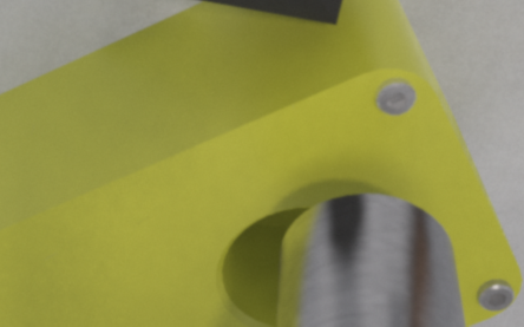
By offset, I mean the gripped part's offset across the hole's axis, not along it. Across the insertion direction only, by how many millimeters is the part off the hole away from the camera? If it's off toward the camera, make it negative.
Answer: -14.7 mm

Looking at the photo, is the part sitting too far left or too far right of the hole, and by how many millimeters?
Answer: Too far right, 9.8 mm

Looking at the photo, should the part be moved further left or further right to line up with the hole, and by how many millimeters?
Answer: Further left, 9.8 mm

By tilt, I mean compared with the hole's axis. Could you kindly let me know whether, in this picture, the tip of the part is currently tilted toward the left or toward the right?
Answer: The tip is tilted toward the right.
